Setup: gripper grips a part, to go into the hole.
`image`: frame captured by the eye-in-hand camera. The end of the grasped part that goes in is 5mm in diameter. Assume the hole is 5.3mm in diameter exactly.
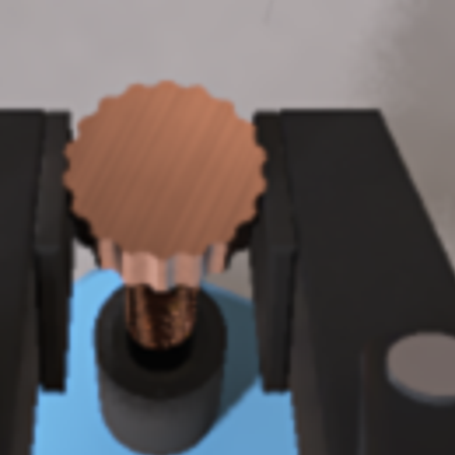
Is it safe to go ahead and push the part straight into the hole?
Yes. It's lined up and straight, so slide it straight in.
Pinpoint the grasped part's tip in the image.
(160, 318)
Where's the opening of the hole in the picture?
(160, 335)
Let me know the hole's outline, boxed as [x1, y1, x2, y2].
[125, 302, 195, 368]
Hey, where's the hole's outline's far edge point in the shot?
(160, 302)
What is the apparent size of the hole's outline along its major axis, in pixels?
70
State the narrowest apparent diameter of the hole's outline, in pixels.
66
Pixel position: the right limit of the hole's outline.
(195, 335)
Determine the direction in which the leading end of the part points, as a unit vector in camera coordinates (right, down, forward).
[0.00, 0.46, 0.89]
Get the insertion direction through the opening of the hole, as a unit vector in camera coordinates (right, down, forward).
[0.01, 0.46, 0.89]
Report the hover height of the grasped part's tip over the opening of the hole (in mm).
3.4
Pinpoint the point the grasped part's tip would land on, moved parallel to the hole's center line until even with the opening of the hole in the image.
(160, 334)
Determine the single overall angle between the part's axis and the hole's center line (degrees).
0.4
